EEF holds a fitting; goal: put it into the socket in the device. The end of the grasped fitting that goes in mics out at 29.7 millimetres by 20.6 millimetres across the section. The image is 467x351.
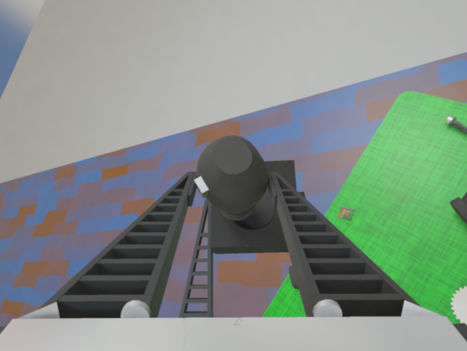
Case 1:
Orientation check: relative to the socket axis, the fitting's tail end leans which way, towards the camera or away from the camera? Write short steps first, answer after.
Tip at [232, 195]
50 mm back along its center line: [232, 156]
If it were straight, that would be at [218, 150]
The difference has a component of 9.4 px towards the camera
At about 2.14 px/mm, that's 9.4 / 2.14 = 4.4 mm
Its tail end leans asin(4.4 / 50) = 5° that way, so its tip points away from the camera
Final answer: Towards
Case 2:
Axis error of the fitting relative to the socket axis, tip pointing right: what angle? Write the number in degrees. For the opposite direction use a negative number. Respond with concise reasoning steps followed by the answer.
Tip at [232, 195]
50 mm back along its center line: [232, 156]
If it were straight, that would be at [218, 150]
The difference has a component of 12.0 px right
At about 2.46 px/mm, that's 12.0 / 2.46 = 4.9 mm
Its tail end leans asin(4.9 / 50) = 6° that way, so its tip points left
Final answer: -6
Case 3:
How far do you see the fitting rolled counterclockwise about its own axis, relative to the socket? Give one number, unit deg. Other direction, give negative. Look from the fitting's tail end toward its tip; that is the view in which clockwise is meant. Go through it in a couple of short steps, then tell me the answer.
Across its tip, its midline runs from [216, 204] to [247, 186]
Matched to the socket, that would run from [214, 195] to [250, 195]
So it's rolled about 31° counterclockwise
Final answer: 31
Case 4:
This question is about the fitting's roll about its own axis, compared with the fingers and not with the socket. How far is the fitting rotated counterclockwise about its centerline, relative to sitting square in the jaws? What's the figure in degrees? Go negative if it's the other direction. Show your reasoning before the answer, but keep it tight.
Across its tip, its midline runs from [216, 204] to [247, 186]
Square in the fingers, that would run from [214, 195] to [250, 195]
So it's rolled about 31° counterclockwise
Final answer: 31
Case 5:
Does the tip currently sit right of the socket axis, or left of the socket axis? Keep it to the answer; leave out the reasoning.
Left
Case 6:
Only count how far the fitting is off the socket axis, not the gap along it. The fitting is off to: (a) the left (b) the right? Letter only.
a
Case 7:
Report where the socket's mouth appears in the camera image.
[252, 199]
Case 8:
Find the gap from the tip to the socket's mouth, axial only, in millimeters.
8.8 mm
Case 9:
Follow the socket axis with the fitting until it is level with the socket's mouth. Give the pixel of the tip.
[234, 201]
